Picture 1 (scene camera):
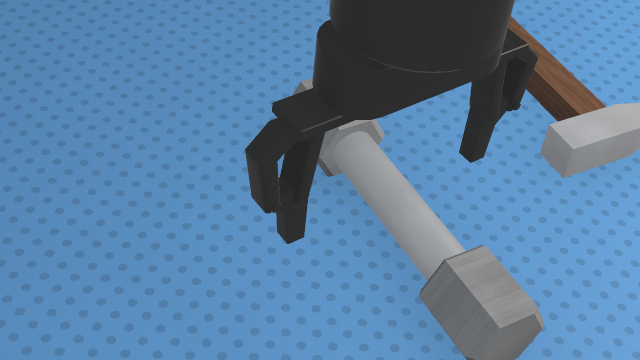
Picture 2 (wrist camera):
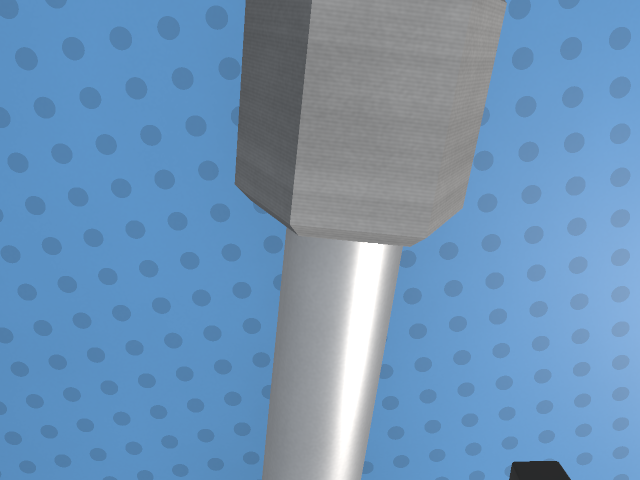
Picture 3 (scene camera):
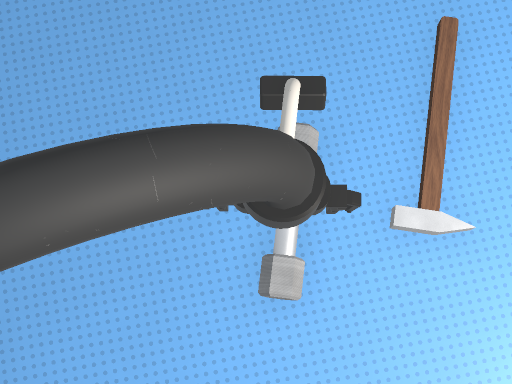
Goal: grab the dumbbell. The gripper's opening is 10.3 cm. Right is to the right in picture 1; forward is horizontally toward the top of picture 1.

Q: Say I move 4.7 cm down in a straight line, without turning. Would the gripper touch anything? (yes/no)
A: yes
